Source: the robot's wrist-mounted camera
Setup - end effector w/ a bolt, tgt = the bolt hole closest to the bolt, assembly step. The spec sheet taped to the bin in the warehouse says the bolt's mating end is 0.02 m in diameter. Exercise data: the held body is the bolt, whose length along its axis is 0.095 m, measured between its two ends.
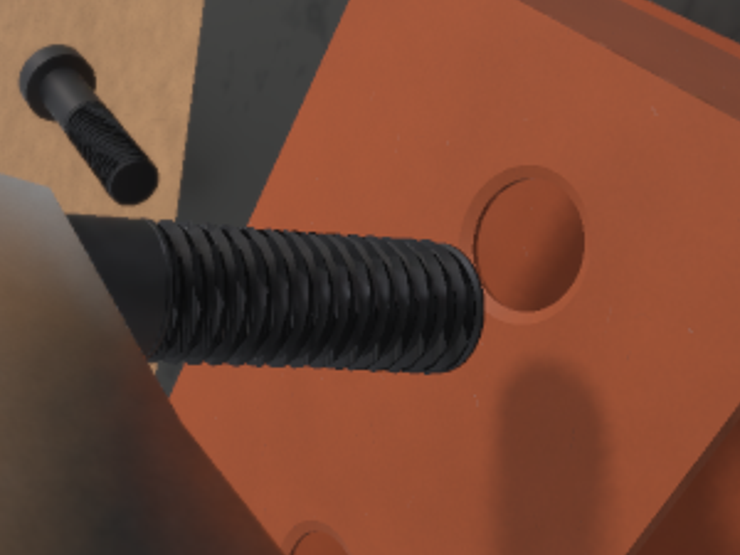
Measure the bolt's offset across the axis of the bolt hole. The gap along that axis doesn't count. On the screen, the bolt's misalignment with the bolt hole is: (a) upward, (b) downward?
(b) downward

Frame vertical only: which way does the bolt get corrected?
Toward the top

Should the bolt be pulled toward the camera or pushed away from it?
pushed

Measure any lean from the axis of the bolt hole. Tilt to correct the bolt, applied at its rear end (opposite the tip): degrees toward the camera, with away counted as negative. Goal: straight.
4°

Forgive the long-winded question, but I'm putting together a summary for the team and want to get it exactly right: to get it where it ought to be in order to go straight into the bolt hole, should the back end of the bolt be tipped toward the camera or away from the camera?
Toward

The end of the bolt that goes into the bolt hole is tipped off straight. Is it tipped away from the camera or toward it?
toward

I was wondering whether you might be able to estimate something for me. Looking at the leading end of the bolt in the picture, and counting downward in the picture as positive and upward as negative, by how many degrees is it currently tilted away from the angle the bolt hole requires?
-2°

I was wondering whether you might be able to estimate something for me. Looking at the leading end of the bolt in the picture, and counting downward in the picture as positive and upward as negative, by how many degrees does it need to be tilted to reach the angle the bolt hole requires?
+2°

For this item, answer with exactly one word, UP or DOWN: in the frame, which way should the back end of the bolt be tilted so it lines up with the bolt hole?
UP
